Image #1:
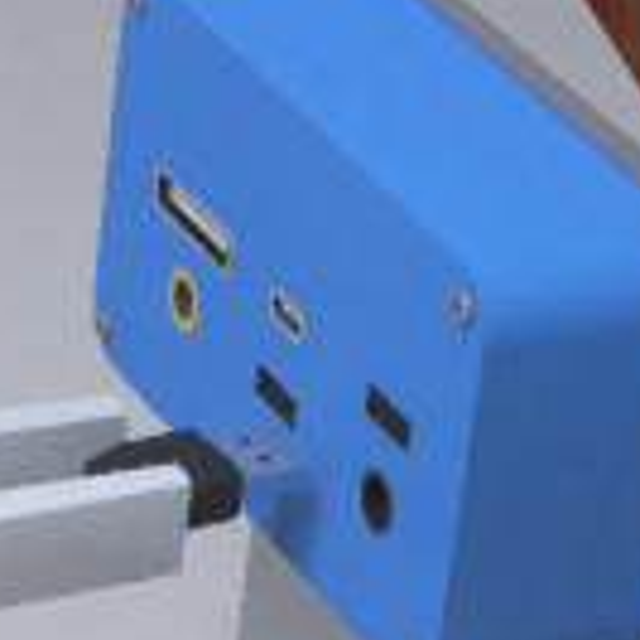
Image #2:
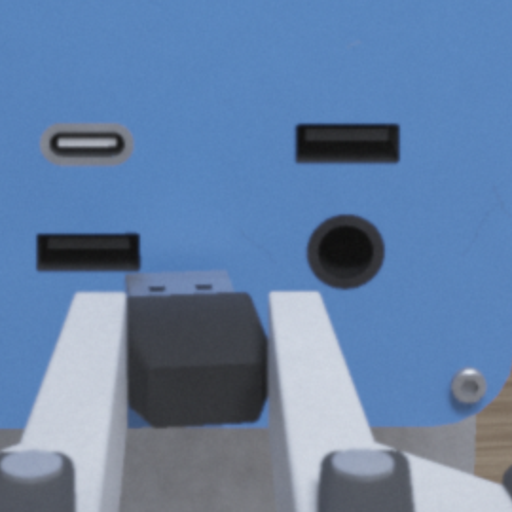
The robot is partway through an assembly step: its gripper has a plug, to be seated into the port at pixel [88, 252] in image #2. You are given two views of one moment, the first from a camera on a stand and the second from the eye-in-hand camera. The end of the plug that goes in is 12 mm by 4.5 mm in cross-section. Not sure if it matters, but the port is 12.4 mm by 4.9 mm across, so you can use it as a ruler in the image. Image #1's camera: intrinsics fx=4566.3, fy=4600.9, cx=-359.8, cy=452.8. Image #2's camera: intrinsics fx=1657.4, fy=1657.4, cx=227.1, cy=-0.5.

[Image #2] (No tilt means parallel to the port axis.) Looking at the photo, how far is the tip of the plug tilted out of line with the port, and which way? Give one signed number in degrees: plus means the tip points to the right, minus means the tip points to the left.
-6°
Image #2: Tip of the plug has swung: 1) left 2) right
1
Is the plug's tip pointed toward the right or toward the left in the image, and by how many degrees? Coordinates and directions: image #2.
Toward the left, 6°
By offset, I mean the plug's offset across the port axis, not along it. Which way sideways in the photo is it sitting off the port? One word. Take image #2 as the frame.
right
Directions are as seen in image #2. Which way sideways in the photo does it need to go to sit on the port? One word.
left
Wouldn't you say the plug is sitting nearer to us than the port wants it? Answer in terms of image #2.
No
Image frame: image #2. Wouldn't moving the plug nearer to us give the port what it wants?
Yes
